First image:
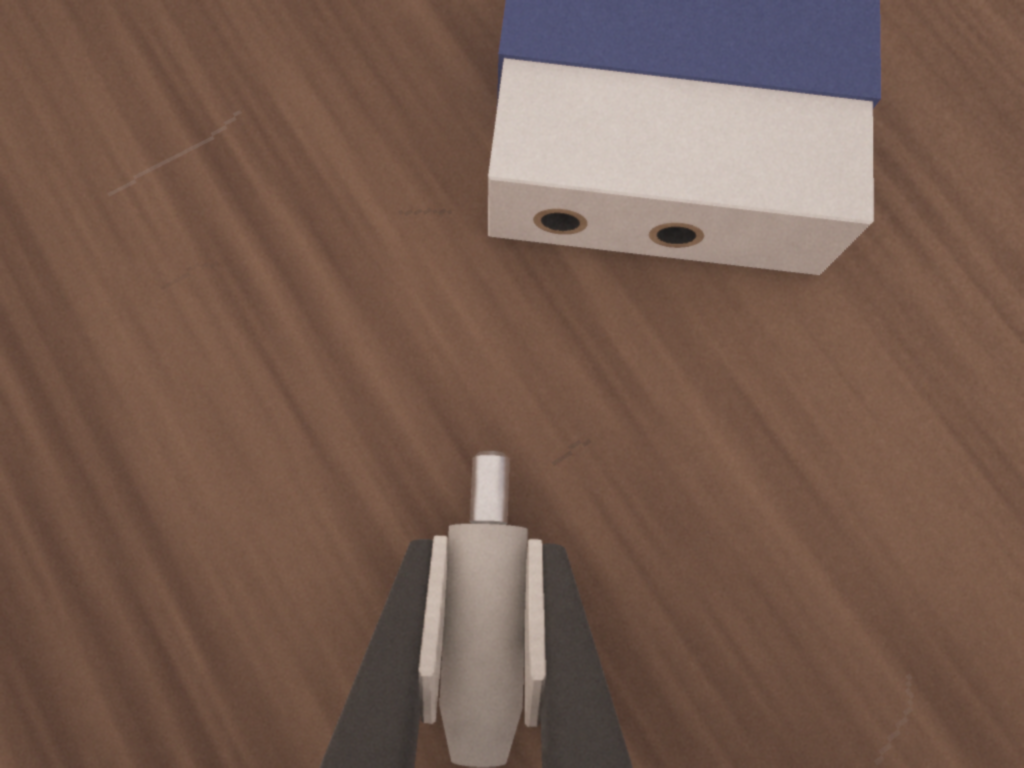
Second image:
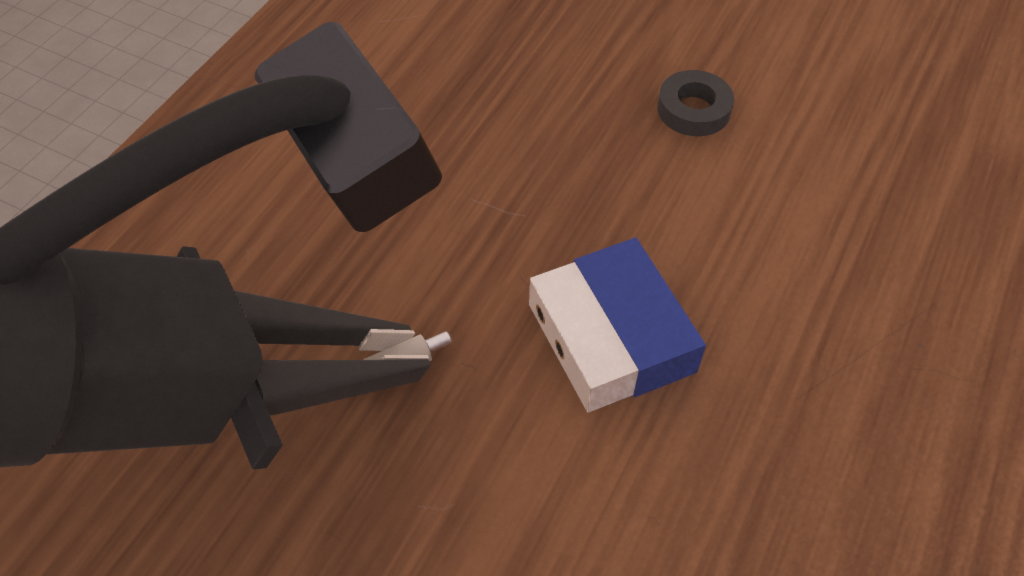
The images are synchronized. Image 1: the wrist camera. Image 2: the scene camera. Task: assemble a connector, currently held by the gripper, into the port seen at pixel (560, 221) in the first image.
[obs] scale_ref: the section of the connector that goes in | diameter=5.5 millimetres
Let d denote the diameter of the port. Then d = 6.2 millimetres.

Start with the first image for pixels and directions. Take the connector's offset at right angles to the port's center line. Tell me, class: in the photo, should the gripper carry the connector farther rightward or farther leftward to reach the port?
It should carry it farther rightward.
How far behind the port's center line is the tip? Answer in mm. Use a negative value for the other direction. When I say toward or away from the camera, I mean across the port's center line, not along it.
+3
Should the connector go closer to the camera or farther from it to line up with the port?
Closer
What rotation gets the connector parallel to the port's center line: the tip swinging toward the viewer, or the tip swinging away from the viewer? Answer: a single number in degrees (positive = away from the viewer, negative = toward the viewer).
0
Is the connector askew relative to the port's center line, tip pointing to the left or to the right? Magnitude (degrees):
Left, 4 deg
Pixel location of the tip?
(491, 453)
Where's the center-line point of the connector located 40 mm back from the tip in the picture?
(479, 744)
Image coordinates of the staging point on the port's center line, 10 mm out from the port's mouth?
(554, 280)
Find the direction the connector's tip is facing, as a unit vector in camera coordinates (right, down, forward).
[0.03, -0.96, 0.27]
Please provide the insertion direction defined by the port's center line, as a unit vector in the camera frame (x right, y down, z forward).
[0.11, -0.96, 0.27]
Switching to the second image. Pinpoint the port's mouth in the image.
(540, 314)
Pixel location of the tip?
(450, 336)
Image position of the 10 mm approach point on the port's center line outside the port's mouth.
(518, 322)
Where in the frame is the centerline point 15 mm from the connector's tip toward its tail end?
(416, 351)
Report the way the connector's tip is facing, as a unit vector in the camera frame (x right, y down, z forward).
[0.88, -0.38, 0.28]
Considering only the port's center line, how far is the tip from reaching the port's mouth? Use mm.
38 mm
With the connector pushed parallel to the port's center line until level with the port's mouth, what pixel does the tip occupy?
(533, 306)
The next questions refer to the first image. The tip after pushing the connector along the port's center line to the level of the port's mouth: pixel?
(519, 225)
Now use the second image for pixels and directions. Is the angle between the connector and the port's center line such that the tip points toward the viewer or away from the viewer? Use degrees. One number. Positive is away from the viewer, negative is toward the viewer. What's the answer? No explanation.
+2
